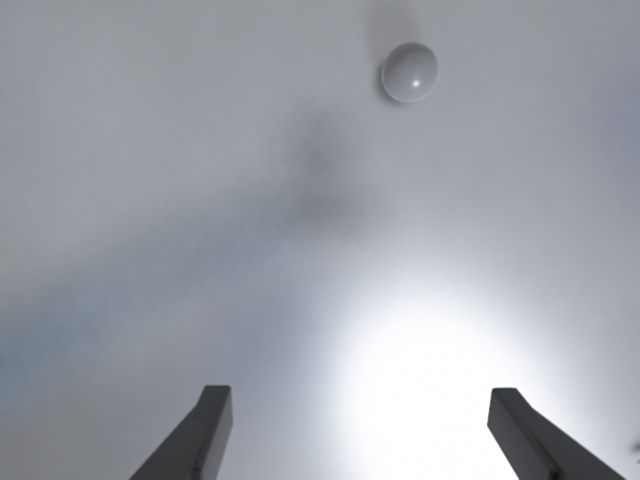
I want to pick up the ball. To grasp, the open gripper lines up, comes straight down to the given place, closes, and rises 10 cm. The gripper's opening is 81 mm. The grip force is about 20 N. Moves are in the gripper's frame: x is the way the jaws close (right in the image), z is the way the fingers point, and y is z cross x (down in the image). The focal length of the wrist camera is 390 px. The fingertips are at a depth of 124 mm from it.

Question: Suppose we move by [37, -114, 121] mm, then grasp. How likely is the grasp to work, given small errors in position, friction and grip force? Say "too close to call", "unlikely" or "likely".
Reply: too close to call
